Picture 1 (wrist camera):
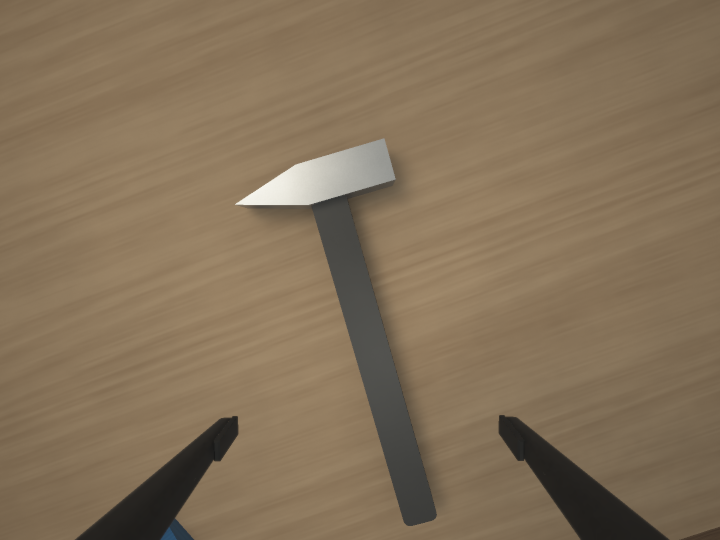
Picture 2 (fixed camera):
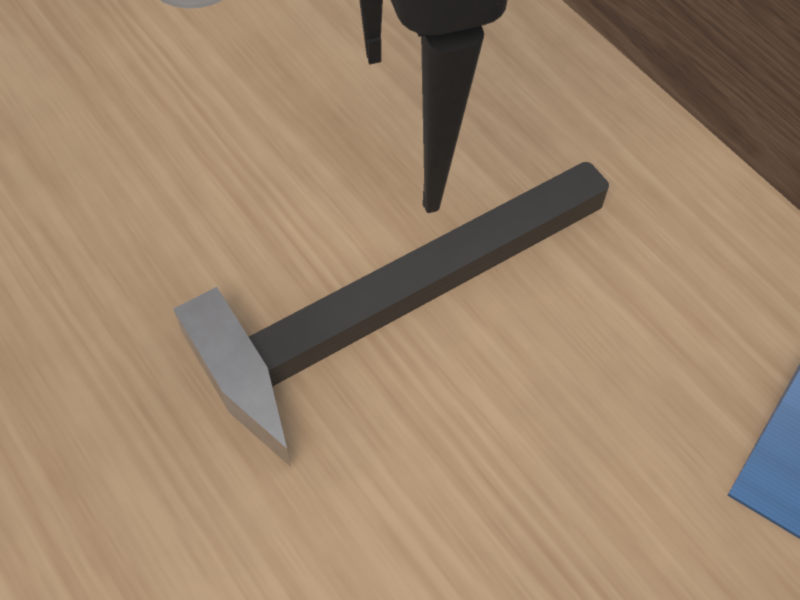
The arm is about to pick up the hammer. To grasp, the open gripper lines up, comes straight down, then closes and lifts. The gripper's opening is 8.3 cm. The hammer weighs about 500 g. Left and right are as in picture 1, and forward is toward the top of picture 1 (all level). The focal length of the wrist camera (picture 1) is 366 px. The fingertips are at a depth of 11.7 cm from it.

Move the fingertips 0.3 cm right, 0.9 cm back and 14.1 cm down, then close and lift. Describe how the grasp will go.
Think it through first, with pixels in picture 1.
Open fingertips: (312, 338) and (430, 337)
Their height above the table: 0.6 cm
Way in: clear.
The fingers overlap it by 1.3 cm from their tips.
Width at the pads: 2.5 cm
Once gripped, the pads press on it about 15° from head-on.
Weight: about 500 g
Center of mass: (335, 205), 9.4 cm horizontally from the middle of where it's gripped
That's more twist than the pads can resist.
Answer: It swings in the fingers, since they grip too far from its center of mass.

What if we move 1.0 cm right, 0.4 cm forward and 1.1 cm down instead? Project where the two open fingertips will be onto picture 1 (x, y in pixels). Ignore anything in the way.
(279, 398) and (516, 397)

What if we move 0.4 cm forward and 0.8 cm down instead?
(246, 402) and (490, 401)
